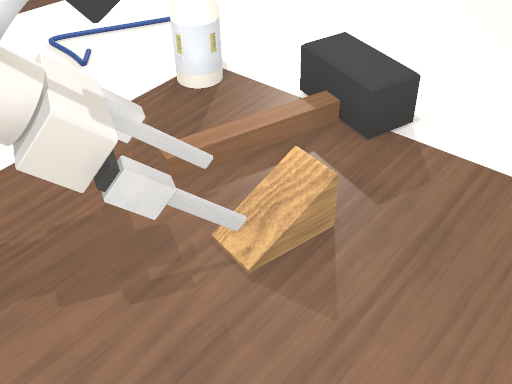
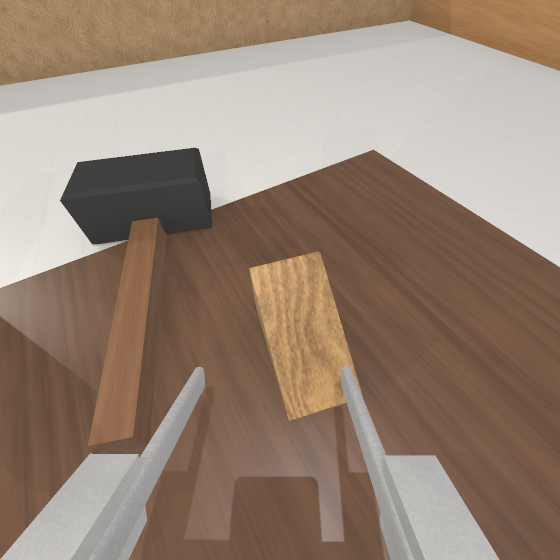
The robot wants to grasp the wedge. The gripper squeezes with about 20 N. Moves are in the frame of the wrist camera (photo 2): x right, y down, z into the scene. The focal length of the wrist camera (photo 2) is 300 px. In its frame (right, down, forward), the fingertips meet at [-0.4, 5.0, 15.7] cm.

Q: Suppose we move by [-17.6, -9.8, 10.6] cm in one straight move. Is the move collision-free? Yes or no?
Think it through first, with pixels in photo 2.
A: Path of the gripper's tip: [272, 376] to [74, 226]
Height above the table: 3.4 cm to 1.8 cm
After 4.8 cm, a finger hits the wedge at [274, 337].
Answer: No

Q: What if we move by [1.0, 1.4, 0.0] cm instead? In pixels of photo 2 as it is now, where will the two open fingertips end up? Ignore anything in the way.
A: [224, 403] and [360, 403]

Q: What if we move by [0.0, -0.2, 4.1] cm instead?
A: [220, 352] and [328, 352]

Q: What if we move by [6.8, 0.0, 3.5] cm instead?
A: [324, 359] and [436, 358]
